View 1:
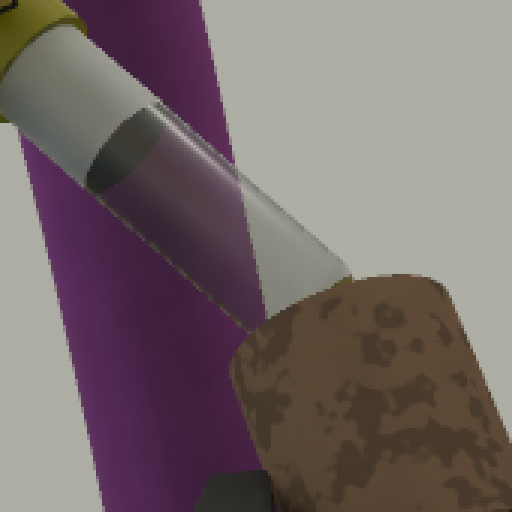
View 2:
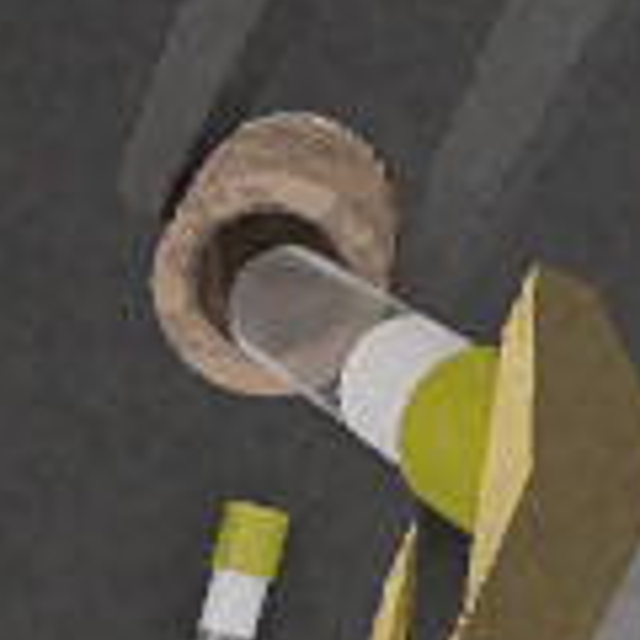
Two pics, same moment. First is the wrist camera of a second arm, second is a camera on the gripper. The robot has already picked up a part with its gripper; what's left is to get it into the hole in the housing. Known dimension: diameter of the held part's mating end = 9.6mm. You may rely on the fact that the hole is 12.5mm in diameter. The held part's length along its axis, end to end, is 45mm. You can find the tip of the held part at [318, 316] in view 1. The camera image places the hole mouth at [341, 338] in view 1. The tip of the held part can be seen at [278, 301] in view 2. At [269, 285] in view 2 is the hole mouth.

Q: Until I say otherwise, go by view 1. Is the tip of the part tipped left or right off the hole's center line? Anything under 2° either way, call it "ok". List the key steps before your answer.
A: Tip at [318, 316]
30 mm back along its center line: [58, 88]
If it were straight, that would be at [208, 30]
The difference has a component of 156.9 px left
At about 11.52 px/mm, that's 156.9 / 11.52 = 13.6 mm
Its tail end leans asin(13.6 / 30) = 27° that way, so its tip points right
=> Right
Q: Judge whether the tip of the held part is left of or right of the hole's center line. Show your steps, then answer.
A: Tip at [318, 316], hole at [341, 338]
Gap along the axis ≈ 2.6 mm
Pushed straight in, it lands at [328, 343]
Its miss has a component of 13.6 px left
Scale that way ≈ 12.29 px/mm
Offset = 13.6 / 12.29 = 1.1 mm
=> Left
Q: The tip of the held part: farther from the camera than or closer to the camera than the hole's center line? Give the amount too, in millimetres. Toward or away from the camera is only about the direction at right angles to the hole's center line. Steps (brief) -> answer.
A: View 1: tip at [318, 316], hole at [341, 338]
View 2: tip at [278, 301], hole at [269, 285]
Let g be the gap along the axis, d the offset away from view 1's camera, and s the offset to the right in view 1
s ≈ -1.1 mm
In view 1 it looks 2.4 mm out along the axis: 0.91 g - 0.41 d = 2.4
In view 2 it looks 0.9 mm out along the axis: 0.31 g + 0.95 d - 0.04 s = 0.9
Solving: g = 2.7 mm, d = 0.0 mm
=> 0.0 mm
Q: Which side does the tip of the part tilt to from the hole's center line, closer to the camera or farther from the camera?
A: Farther
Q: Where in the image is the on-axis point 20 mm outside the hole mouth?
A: [264, 140]
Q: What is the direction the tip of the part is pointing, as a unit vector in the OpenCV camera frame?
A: [0.74, 0.65, -0.19]
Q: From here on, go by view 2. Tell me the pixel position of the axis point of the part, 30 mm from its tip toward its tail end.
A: [455, 416]
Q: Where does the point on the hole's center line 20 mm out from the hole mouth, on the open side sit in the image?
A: [240, 365]
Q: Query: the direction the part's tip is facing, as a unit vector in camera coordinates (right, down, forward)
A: [-0.52, -0.19, 0.84]
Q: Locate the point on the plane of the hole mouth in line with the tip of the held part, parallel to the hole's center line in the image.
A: [281, 291]
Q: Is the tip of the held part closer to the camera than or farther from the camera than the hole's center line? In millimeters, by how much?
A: Farther, 0.1 mm
